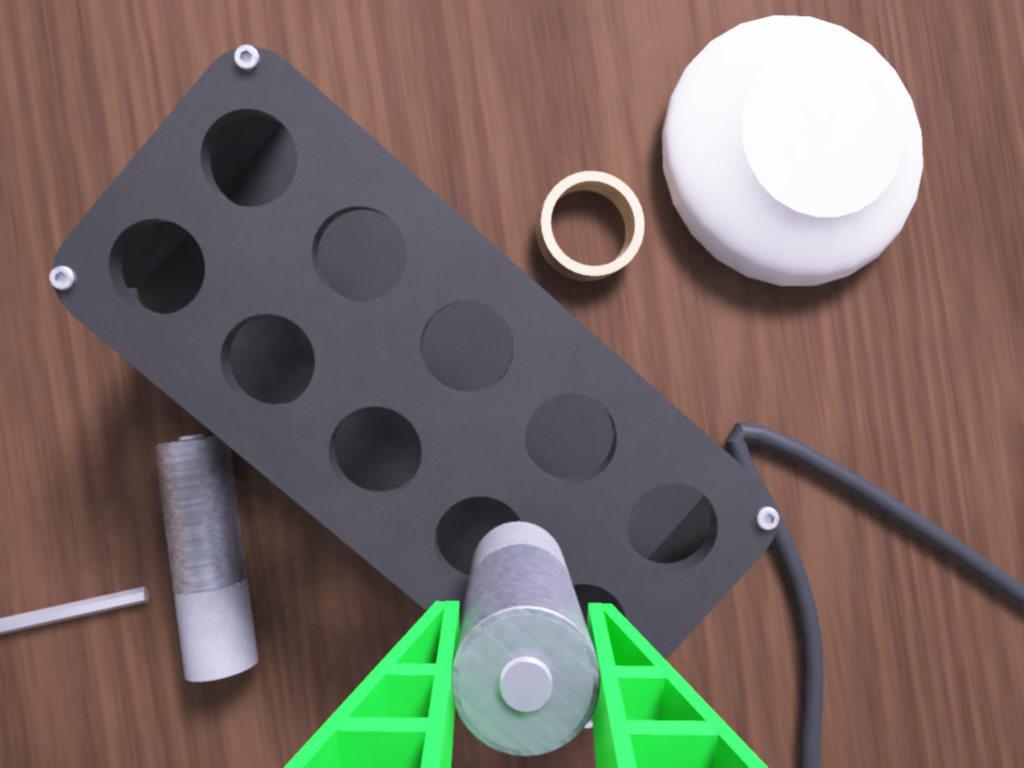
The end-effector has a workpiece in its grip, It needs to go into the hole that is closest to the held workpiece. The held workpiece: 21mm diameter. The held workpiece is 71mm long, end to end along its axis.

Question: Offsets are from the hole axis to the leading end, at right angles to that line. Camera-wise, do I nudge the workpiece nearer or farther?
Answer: nearer
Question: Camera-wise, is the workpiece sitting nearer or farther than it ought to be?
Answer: farther
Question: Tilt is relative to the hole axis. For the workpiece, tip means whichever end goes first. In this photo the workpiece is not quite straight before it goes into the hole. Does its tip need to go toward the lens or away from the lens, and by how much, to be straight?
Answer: Toward the lens, 6°
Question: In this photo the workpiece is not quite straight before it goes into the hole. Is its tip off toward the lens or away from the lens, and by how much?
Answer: Away from the lens, 6°
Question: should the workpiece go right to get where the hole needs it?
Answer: no
